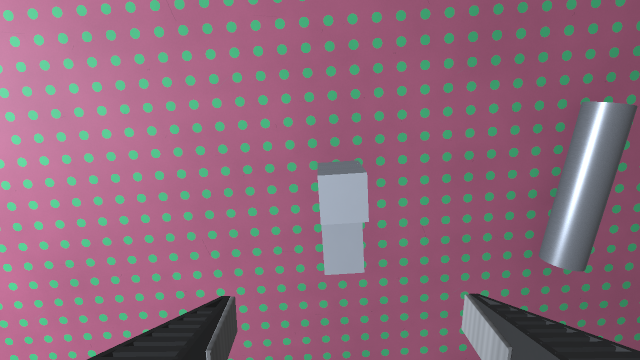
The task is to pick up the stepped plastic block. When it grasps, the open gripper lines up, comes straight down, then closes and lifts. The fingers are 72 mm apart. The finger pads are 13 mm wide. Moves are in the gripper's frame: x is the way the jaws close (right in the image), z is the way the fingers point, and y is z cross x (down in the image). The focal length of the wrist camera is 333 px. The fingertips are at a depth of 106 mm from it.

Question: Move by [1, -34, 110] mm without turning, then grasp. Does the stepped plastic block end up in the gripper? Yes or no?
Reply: Yes

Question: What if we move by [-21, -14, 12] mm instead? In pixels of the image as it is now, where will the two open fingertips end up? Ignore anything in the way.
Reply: [182, 256] and [391, 254]
